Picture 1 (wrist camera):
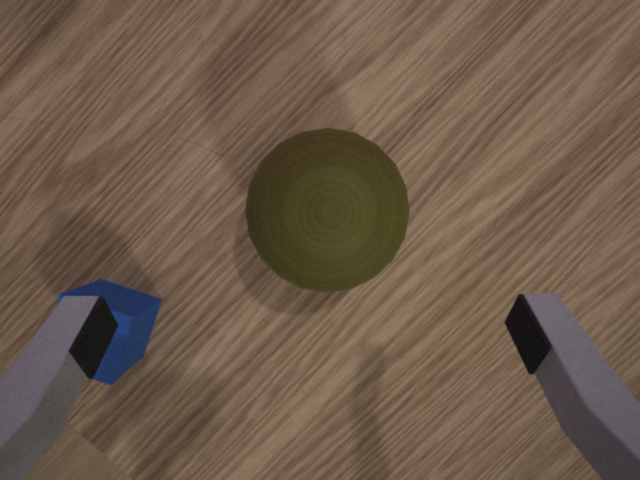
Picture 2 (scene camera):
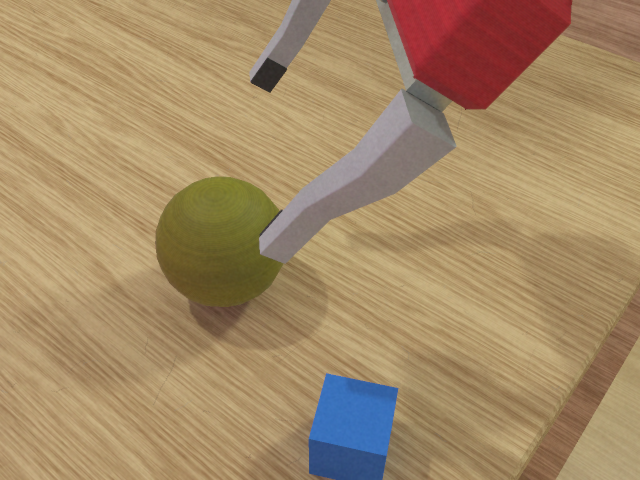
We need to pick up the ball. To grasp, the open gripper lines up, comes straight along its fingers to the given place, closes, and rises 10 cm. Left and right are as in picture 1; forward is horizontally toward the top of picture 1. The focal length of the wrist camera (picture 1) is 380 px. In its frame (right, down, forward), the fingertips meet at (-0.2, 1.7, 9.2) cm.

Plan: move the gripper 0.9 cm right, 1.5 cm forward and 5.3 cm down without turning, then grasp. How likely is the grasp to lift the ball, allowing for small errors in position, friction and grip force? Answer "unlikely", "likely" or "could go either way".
likely
